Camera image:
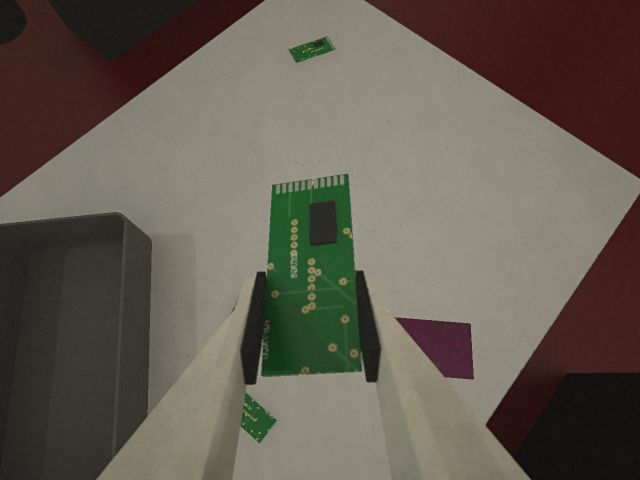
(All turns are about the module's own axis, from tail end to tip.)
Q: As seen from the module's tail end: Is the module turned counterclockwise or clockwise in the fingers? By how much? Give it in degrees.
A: 13° counterclockwise

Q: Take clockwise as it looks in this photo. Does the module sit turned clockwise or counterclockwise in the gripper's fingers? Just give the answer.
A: Counterclockwise
